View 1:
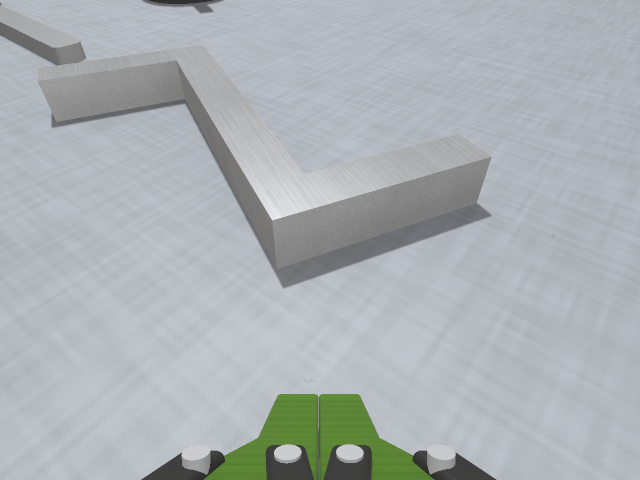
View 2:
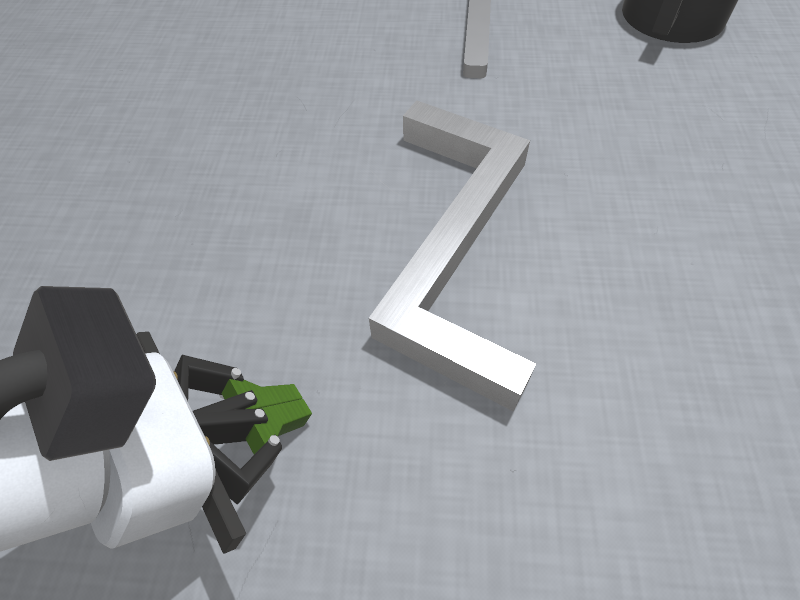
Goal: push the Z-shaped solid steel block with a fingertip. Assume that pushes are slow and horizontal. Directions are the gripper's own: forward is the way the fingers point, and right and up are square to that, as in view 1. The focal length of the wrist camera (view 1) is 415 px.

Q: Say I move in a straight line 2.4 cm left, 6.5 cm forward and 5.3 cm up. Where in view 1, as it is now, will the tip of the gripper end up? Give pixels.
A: (257, 200)

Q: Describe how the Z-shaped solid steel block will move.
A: It slides along with almost no turn.

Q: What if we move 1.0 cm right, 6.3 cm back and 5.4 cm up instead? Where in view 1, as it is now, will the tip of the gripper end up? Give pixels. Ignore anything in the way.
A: (442, 133)
